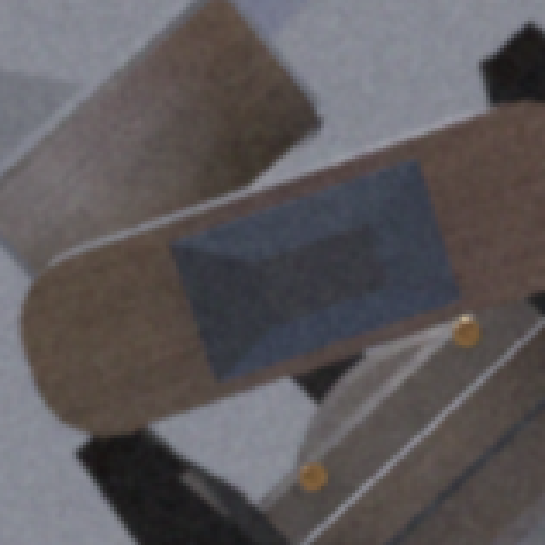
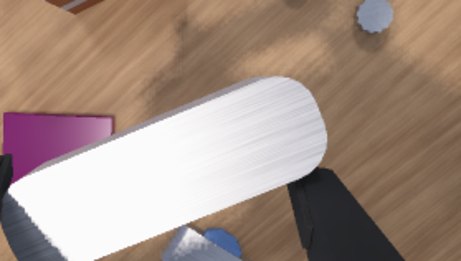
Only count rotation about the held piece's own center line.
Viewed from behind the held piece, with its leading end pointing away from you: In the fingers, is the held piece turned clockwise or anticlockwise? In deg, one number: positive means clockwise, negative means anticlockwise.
-25
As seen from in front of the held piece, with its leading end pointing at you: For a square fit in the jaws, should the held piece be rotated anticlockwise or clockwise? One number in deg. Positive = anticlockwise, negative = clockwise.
25
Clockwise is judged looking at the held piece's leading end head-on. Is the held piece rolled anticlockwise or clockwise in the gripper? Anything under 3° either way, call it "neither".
clockwise
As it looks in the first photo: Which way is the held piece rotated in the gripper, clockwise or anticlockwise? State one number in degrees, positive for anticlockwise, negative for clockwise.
-25
